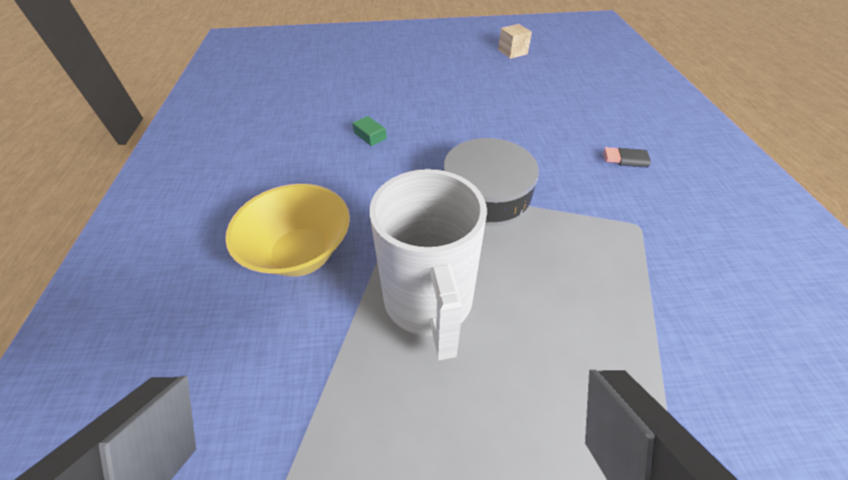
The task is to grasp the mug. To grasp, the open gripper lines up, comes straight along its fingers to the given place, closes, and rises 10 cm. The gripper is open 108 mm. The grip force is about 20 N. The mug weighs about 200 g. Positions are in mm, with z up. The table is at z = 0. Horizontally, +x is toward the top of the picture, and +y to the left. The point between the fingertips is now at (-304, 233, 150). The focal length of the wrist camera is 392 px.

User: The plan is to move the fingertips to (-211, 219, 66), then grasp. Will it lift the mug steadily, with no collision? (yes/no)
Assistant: yes
